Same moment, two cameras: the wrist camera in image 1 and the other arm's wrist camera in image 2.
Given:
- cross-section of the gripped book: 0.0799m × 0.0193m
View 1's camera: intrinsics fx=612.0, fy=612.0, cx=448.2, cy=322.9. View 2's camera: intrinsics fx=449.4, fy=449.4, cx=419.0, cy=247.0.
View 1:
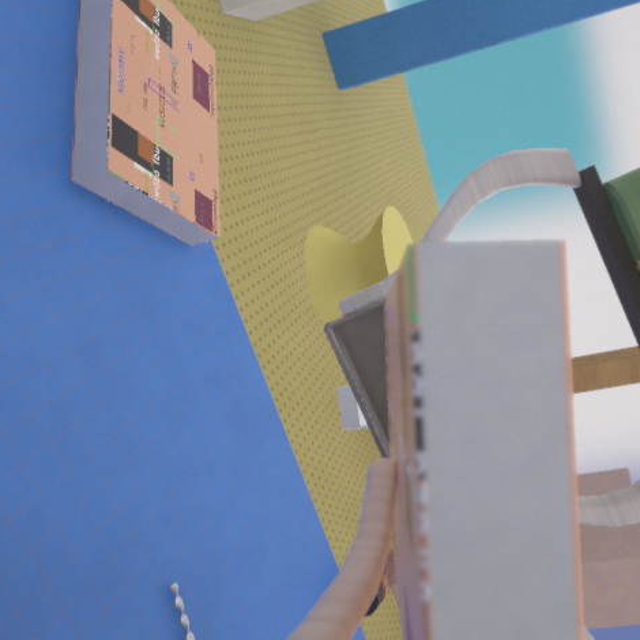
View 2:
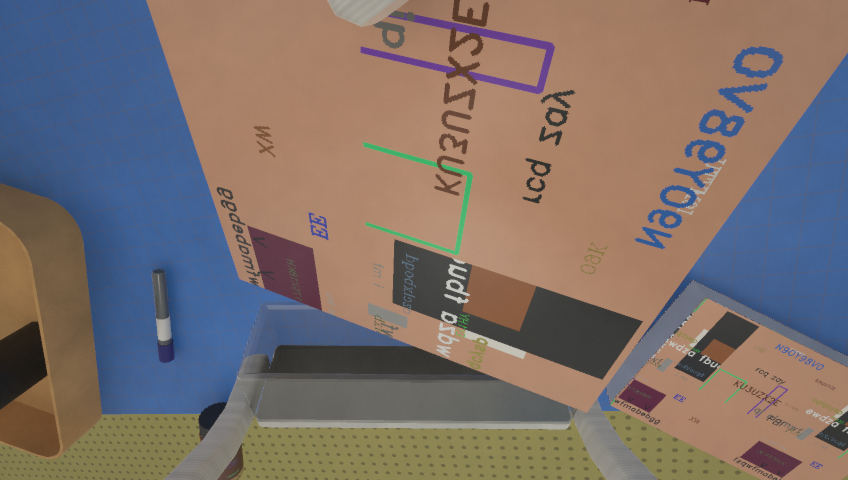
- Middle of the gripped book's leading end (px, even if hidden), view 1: [419, 429]
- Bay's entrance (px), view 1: [406, 423]
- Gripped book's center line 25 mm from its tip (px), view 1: [426, 441]
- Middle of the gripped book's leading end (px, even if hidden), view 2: [414, 308]
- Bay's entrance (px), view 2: [414, 338]
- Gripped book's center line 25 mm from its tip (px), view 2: [421, 227]
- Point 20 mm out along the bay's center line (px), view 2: [415, 285]
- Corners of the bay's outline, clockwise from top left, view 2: [268, 307], [561, 309], [580, 373], [247, 370]
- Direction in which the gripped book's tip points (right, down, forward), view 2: [-0.06, 0.71, 0.70]
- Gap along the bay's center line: 16.3 mm
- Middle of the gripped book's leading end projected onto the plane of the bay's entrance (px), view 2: [413, 350]
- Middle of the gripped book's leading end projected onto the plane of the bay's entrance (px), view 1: [416, 419]

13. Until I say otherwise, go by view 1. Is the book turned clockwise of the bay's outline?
Yes.

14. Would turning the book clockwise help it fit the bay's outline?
No.

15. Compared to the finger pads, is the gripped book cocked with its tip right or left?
Left

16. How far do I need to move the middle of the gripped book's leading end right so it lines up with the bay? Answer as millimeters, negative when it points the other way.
-3.5

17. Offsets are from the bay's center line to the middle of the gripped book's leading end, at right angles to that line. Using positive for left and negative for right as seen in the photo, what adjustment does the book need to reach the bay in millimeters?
+3.5 mm

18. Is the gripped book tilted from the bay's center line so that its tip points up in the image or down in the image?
Down

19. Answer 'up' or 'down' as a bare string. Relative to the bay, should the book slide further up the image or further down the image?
down

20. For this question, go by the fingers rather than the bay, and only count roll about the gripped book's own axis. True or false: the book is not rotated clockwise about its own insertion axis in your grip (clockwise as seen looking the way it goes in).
True

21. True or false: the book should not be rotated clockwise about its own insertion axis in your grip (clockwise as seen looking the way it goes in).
False

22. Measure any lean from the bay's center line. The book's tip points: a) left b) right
a

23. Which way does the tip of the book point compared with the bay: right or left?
Left
